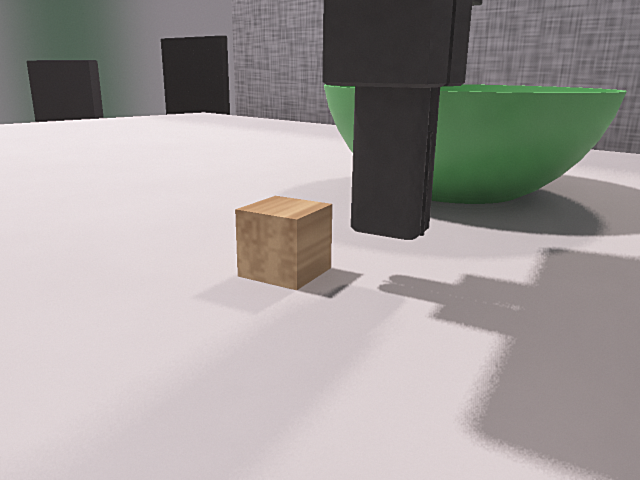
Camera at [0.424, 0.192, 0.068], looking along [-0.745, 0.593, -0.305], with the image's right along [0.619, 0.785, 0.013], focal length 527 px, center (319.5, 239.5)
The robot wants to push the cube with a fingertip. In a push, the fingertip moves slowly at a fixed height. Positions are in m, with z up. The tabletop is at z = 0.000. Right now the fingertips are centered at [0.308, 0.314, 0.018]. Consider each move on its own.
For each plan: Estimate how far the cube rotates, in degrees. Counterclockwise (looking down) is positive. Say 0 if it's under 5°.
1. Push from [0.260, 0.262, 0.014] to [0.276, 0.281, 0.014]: 31
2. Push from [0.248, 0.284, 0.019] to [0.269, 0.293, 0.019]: -6
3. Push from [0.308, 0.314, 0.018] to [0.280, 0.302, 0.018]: 37
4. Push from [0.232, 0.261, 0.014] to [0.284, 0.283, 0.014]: 50
